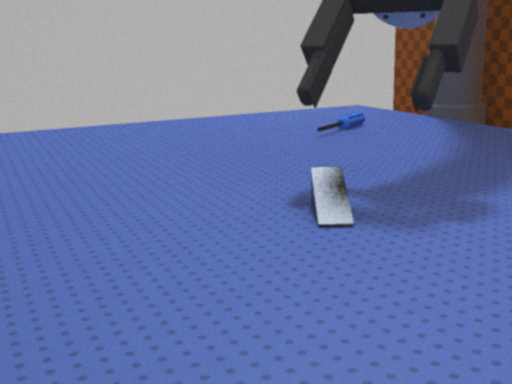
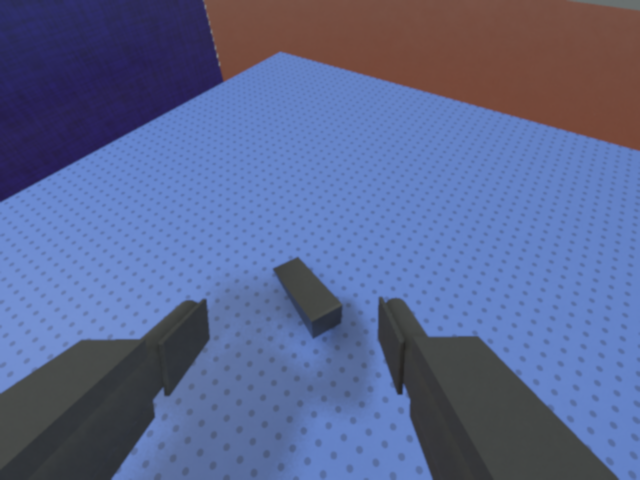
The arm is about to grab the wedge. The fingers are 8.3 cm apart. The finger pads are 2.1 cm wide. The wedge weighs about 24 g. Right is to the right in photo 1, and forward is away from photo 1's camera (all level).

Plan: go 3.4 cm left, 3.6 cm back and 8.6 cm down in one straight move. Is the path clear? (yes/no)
no
